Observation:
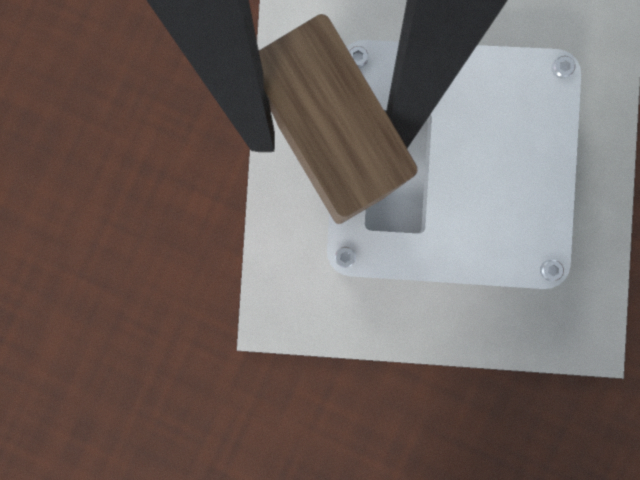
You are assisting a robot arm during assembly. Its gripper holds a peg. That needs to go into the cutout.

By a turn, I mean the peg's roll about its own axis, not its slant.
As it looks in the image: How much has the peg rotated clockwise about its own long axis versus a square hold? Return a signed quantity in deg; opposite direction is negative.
-30.3
